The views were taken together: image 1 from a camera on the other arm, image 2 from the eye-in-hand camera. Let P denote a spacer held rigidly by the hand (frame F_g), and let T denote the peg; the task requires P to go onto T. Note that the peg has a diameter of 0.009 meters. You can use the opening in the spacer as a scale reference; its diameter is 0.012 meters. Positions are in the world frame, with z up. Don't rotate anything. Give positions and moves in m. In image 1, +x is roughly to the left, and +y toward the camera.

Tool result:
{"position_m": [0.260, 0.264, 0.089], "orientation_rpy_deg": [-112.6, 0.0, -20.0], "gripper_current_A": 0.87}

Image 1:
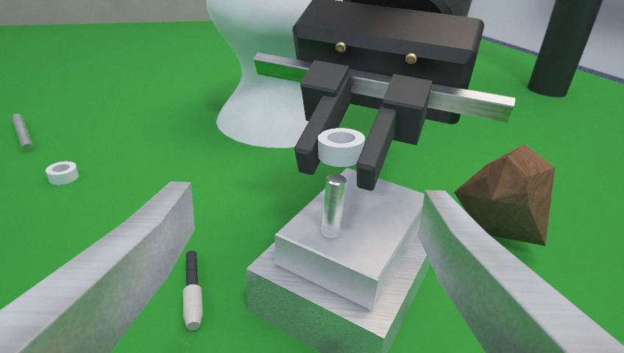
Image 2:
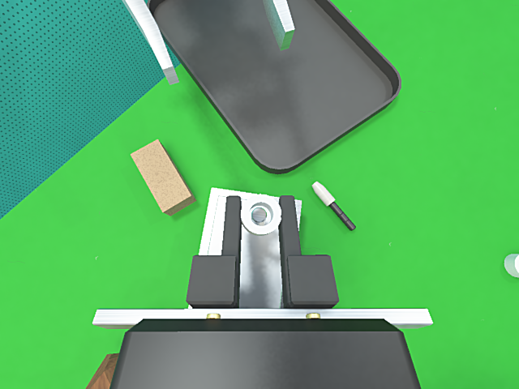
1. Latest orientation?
[-112.6, 0.0, -20.0]
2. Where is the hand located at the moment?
[0.260, 0.264, 0.089]
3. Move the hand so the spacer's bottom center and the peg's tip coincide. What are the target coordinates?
[0.261, 0.267, 0.079]
